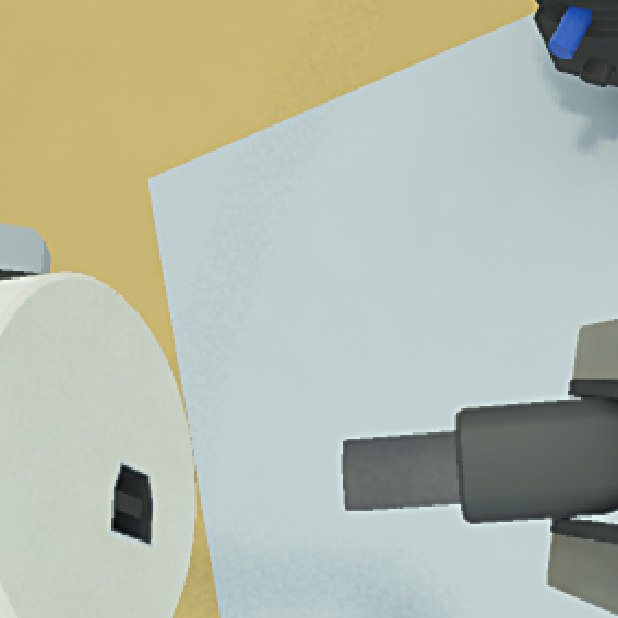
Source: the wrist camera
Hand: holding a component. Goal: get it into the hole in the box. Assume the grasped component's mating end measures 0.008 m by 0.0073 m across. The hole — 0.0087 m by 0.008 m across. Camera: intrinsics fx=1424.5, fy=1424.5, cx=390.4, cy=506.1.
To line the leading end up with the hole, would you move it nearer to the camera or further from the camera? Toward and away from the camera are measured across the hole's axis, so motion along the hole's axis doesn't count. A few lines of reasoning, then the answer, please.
Leading end at (350, 476), hole at (133, 503)
Gap along the axis ≈ 28.8 mm
Pushed straight in, it lands at (109, 493)
Its miss has a component of 23.3 px nearer to the camera
Scale that way ≈ 4.69 px/mm
Offset = 23.3 / 4.69 = 5.0 mm
=> further
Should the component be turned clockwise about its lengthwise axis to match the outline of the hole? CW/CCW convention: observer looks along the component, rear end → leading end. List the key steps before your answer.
Across its leading end, its midline runs from (348, 441) to (353, 511)
Matched to the hole, that would run from (350, 442) to (351, 510)
So it's rolled about 13° anticlockwise
=> yes
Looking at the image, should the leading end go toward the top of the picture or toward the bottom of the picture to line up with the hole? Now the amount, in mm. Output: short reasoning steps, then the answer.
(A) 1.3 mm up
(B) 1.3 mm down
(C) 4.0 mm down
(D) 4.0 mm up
Leading end at (350, 476), hole at (133, 503)
Gap along the axis ≈ 28.8 mm
Pushed straight in, it lands at (109, 493)
Its miss has a component of 11.5 px toward the top of the picture
Scale that way ≈ 8.92 px/mm
Offset = 11.5 / 8.92 = 1.3 mm
=> B
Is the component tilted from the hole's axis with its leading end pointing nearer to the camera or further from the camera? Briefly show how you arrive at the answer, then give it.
If it were straight, the component would be seen about 68° from end-on
It's seen about 77° from end-on
Its rear end leans 77 - 68 = 9° further from the camera, so its leading end points nearer to the camera
=> nearer
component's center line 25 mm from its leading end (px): (594, 457)
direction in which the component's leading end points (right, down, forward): [-0.98, 0.07, 0.20]
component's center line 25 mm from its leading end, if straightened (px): (588, 459)
